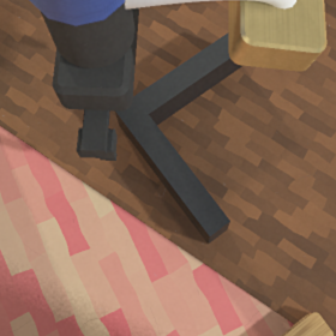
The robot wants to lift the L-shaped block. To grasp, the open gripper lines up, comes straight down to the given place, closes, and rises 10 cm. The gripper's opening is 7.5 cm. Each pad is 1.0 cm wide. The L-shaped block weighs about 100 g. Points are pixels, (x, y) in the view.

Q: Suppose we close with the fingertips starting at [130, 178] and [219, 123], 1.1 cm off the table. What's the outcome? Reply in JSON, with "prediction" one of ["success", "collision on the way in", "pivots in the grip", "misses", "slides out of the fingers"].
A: {"prediction": "success"}
